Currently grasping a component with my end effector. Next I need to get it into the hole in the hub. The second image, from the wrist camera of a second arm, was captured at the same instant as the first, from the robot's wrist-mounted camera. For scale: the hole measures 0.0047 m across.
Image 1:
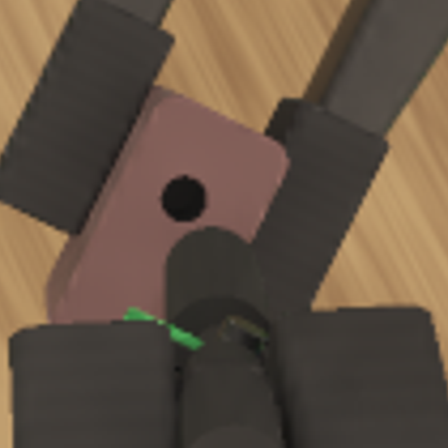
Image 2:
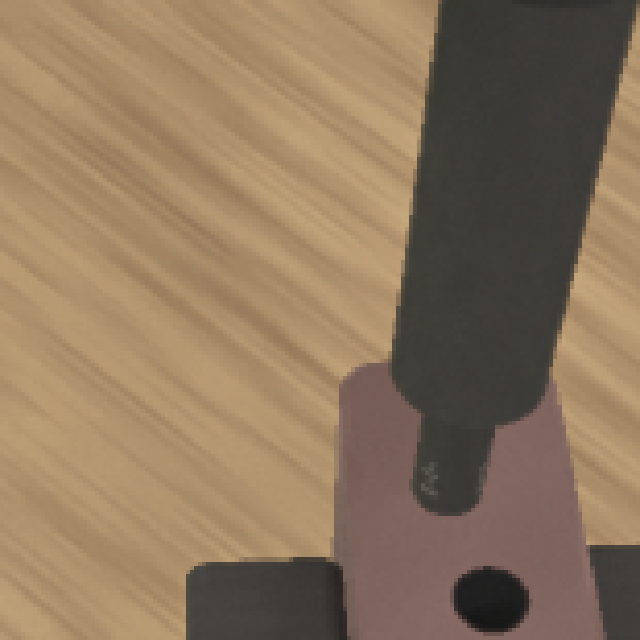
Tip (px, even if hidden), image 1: (208, 248)
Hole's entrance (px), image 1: (184, 199)
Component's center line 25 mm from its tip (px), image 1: (216, 317)
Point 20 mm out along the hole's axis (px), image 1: (209, 226)
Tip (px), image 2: (446, 490)
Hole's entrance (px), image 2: (490, 599)
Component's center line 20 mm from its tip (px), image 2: (496, 223)
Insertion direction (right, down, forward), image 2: [0.01, 0.61, 0.79]
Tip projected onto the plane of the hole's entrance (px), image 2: (436, 562)
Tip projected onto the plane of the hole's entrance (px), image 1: (198, 237)
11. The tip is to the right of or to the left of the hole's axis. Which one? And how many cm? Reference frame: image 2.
Left, 0.36 cm
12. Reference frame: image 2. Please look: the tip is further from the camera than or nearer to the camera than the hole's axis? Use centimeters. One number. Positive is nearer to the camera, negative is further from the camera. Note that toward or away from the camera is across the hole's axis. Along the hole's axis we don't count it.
-0.19
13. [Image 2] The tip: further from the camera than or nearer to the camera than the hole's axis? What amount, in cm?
Further, 0.19 cm
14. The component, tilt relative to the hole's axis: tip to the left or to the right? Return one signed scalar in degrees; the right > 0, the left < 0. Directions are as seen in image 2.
-1.7
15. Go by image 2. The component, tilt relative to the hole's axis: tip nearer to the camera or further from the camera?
Nearer
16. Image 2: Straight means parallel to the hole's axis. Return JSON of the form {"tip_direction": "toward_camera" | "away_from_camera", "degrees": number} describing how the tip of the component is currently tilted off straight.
{"tip_direction": "toward_camera", "degrees": 6.9}
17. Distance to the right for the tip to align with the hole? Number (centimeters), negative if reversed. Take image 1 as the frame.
-0.15
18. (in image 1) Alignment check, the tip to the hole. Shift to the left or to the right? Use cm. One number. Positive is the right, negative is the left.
-0.15
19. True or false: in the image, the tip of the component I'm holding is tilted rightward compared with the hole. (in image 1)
True
